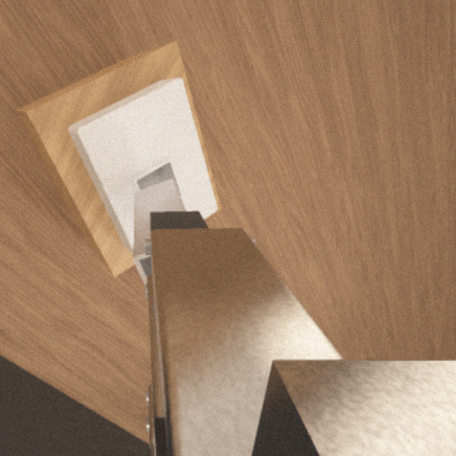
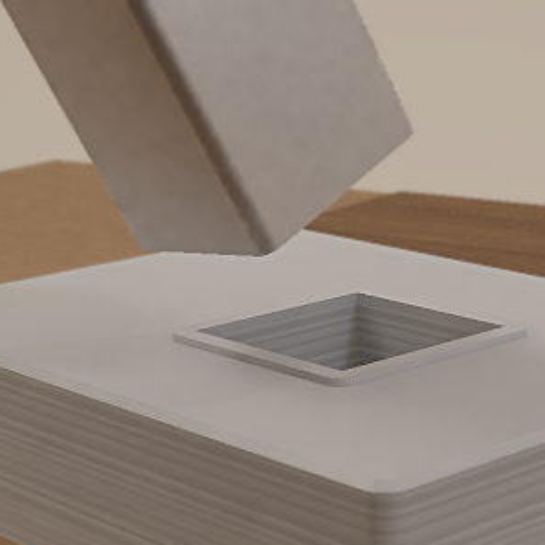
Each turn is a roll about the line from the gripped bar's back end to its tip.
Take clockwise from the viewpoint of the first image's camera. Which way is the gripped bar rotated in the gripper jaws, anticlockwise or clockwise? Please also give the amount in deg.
anticlockwise, 21 deg
